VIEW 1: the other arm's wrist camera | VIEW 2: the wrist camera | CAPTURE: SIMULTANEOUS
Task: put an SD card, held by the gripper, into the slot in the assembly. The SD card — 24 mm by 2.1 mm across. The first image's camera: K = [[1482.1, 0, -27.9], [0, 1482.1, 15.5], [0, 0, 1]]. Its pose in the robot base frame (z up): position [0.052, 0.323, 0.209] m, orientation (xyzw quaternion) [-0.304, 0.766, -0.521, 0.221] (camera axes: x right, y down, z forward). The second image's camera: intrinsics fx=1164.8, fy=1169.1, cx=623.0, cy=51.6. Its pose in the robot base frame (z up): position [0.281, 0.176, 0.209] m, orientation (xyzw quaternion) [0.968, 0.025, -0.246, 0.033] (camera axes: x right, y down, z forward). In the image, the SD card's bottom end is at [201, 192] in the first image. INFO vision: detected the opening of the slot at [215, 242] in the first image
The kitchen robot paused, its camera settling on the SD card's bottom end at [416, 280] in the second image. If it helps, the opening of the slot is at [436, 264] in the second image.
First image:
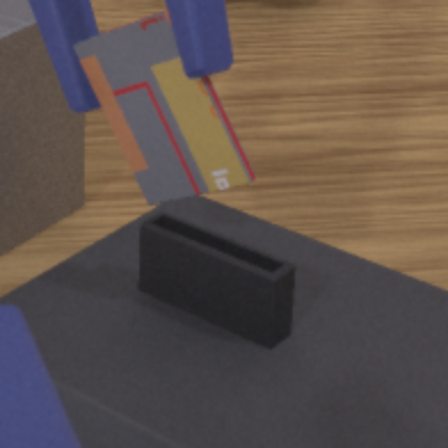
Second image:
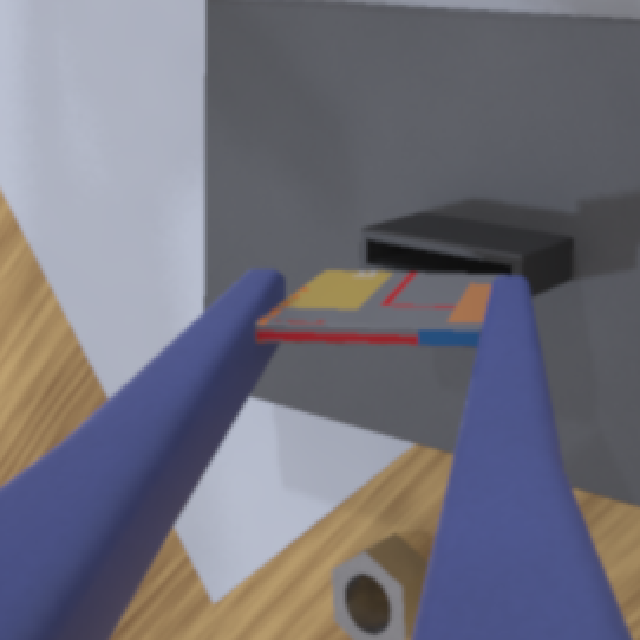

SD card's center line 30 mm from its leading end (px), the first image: [127, 36]
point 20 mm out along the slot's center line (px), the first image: [220, 138]
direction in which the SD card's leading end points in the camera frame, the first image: [0.43, 0.90, 0.05]
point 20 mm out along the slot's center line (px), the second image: [338, 297]
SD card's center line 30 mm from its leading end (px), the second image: [371, 331]
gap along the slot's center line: 8.7 mm
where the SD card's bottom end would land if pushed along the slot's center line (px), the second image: [455, 266]
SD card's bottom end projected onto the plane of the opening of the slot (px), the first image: [199, 236]

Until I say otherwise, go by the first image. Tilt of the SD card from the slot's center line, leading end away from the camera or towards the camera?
towards

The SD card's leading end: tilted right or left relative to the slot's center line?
right

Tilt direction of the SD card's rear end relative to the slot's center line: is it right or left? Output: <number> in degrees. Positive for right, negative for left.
-27

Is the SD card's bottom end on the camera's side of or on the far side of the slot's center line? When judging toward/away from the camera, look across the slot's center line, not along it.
far side
